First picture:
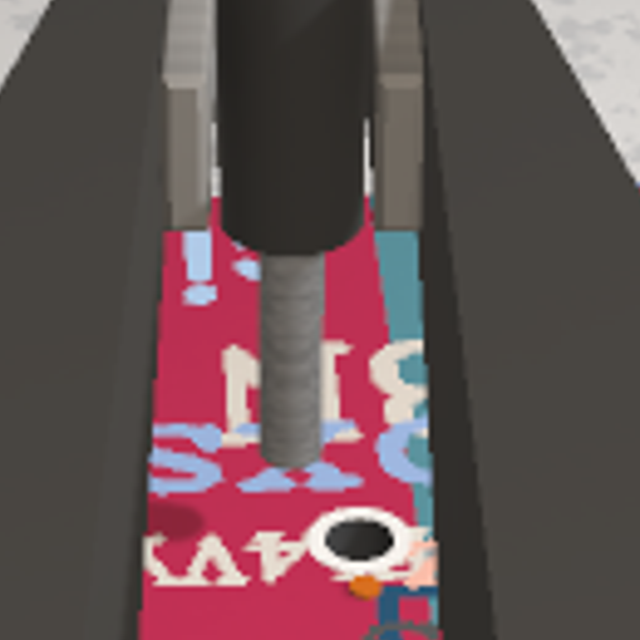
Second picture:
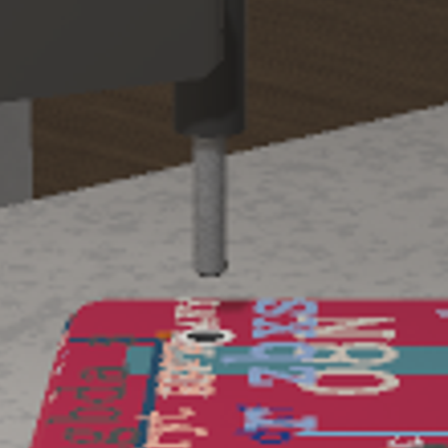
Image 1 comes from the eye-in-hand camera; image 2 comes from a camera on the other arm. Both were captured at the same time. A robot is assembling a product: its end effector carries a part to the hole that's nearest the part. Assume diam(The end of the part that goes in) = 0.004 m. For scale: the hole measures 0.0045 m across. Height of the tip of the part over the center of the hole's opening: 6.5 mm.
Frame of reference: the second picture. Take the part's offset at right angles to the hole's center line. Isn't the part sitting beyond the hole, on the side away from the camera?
Yes
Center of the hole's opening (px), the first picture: x=359, y=540
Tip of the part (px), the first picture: x=290, y=458
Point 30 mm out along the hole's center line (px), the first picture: x=367, y=141
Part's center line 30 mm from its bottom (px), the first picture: x=291, y=41
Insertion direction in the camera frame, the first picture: [0.00, 0.91, 0.41]
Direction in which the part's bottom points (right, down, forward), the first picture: [0.00, 0.91, 0.41]
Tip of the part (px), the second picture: x=210, y=274
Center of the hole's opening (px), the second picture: x=206, y=336
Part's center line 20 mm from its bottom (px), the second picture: x=209, y=112
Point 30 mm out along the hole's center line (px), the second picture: x=203, y=92
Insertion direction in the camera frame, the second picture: [0.03, 0.93, 0.35]
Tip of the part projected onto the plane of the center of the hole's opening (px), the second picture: x=211, y=325
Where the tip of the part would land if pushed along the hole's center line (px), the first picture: x=290, y=538
